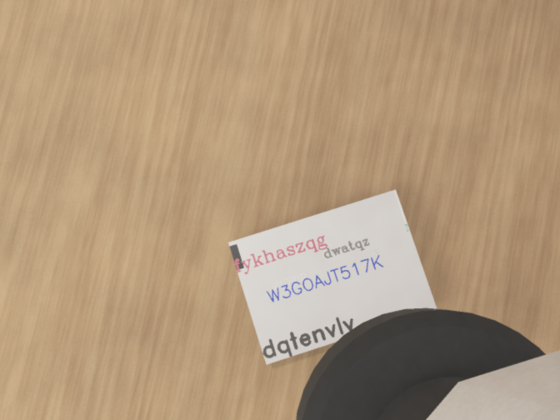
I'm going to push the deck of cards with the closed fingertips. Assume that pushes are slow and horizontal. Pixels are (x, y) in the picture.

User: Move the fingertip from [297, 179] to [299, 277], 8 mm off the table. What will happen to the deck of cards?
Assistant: It slides, and turns counterclockwise by about 20° (seen from above).
